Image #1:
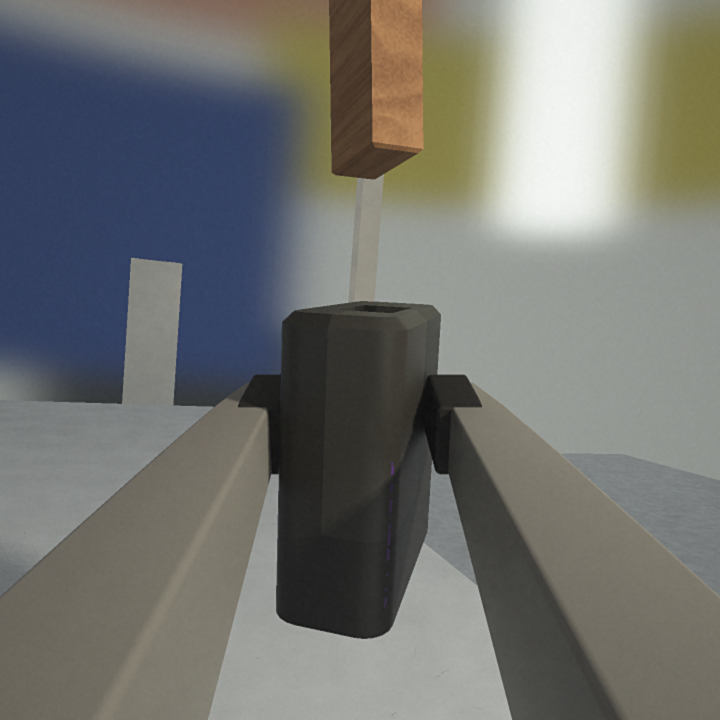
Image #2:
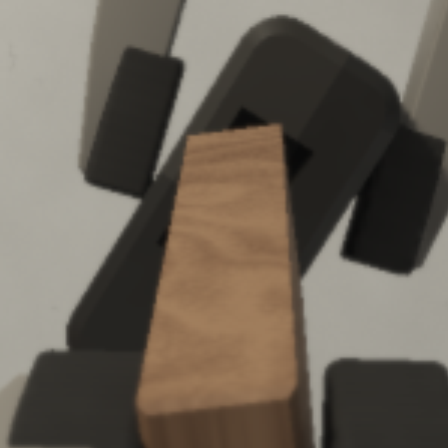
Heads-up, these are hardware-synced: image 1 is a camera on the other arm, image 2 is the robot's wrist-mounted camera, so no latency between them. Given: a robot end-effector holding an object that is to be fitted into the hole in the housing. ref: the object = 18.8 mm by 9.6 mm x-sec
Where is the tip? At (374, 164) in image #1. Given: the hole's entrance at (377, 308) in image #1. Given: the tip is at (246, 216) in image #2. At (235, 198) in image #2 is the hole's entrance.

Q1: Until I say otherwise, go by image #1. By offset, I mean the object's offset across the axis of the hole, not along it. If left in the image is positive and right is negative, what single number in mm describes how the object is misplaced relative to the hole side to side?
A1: +1.7 mm

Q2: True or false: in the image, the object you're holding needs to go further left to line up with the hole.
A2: False

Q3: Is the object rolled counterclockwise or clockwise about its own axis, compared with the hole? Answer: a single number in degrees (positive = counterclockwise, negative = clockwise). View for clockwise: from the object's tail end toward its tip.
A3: +39

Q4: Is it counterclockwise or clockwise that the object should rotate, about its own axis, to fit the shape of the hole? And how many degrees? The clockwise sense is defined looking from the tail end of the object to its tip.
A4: 39° clockwise

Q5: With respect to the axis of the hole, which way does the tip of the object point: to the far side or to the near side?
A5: near side

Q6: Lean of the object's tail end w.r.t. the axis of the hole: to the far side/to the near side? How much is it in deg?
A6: 7° to the far side

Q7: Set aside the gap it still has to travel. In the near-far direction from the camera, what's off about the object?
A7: It's too near the camera.

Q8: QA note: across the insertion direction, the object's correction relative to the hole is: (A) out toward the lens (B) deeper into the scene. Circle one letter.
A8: B

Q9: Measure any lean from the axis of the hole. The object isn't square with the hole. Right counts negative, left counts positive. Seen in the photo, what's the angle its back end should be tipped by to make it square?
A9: -3°

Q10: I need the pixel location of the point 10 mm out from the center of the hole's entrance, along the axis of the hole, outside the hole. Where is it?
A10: (379, 256)

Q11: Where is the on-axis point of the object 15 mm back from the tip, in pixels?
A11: (373, 81)

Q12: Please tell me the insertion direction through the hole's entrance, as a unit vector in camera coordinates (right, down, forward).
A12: [-0.04, 0.99, 0.15]

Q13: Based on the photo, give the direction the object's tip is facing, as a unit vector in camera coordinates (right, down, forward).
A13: [0.01, 1.00, 0.03]

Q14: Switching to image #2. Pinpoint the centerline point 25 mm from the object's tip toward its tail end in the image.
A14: (244, 283)

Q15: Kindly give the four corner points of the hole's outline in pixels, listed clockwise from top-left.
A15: (241, 106), (314, 152), (228, 288), (156, 243)

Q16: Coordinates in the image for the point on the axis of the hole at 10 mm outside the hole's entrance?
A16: (232, 207)

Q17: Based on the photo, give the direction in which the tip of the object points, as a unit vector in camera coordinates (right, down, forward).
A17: [0.02, -0.30, 0.95]

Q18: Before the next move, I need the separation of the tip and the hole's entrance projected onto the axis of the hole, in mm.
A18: 26.3

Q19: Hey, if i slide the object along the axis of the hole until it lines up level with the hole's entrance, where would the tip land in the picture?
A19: (252, 190)

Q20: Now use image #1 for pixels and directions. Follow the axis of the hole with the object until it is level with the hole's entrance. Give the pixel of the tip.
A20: (368, 308)
